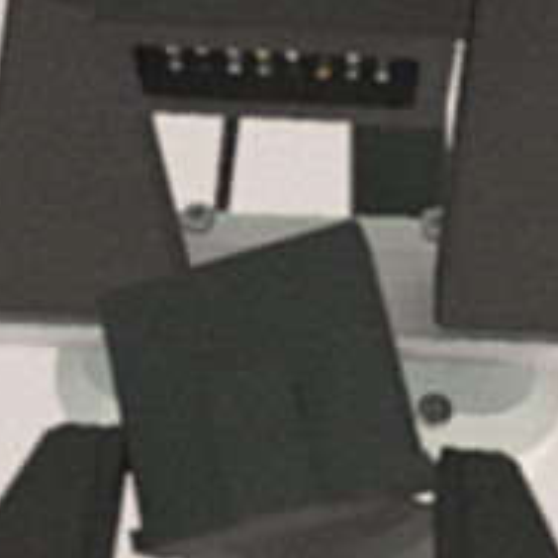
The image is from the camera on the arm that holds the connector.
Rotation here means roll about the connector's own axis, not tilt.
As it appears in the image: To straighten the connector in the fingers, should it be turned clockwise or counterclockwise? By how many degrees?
15° clockwise
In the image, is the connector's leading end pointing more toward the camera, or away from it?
away
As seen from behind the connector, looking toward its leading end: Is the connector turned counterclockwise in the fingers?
yes
